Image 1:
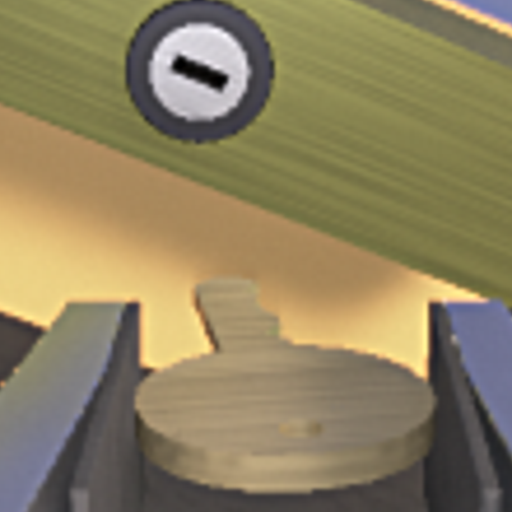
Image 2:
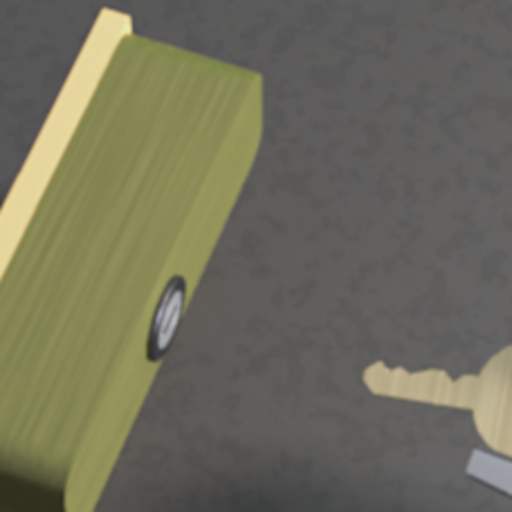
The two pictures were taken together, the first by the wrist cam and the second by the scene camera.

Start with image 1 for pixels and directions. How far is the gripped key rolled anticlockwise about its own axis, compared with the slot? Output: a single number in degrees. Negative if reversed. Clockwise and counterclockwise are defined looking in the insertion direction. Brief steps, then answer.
Across its tip, its midline runs from (213, 286) to (232, 285)
Matched to the slot, that would run from (214, 282) to (232, 289)
So it's rolled about 24° anticlockwise
So: 24
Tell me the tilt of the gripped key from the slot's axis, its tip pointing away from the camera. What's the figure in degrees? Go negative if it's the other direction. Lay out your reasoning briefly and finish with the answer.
Tip at (223, 285)
50 mm back along its center line: (304, 452)
If it were straight, that would be at (224, 496)
The difference has a component of 41.5 px nearer to the camera
At about 10.12 px/mm, that's 41.5 / 10.12 = 4.1 mm
Its rear end leans asin(4.1 / 50) = 5° that way, so its tip points further from the camera
So: 5
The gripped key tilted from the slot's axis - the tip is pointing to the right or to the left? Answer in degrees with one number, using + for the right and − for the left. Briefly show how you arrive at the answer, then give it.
Tip at (223, 285)
50 mm back along its center line: (304, 452)
If it were straight, that would be at (224, 496)
The difference has a component of 79.6 px to the right
At about 11.35 px/mm, that's 79.6 / 11.35 = 7.0 mm
Its rear end leans asin(7.0 / 50) = 8° that way, so its tip points to the left
So: -8
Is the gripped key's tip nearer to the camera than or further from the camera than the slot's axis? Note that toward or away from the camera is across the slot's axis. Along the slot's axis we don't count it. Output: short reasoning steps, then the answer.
Image 1: tip at (223, 285), slot at (199, 72)
Image 2: tip at (365, 375), slot at (169, 319)
Let g be the gap along the axis, d the offset away from image 1's camera, and s the offset to the right in image 1
s ≈ 3.6 mm
In image 1 it looks 24.9 mm out along the axis: 0.24 g + 0.97 d - 0.03 s = 24.9
In image 2 it looks 47.1 mm out along the axis: 0.98 g + 0.22 d + 0.03 s = 47.1
Solving: g = 44.6 mm, d = 14.7 mm
So: further
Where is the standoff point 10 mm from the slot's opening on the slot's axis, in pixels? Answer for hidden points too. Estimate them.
(198, 90)
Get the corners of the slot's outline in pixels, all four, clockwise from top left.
(176, 52), (230, 74), (222, 92), (168, 70)
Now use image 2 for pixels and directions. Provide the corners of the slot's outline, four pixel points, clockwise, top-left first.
(176, 302), (176, 308), (163, 337), (163, 331)
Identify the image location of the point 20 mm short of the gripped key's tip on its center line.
(448, 389)
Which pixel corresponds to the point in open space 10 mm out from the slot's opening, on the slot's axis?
(210, 333)
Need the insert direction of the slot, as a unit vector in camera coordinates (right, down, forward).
[-0.94, -0.31, 0.15]
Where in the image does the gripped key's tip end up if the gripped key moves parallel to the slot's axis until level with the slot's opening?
(185, 316)
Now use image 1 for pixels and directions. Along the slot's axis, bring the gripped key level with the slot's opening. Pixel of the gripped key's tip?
(222, 170)
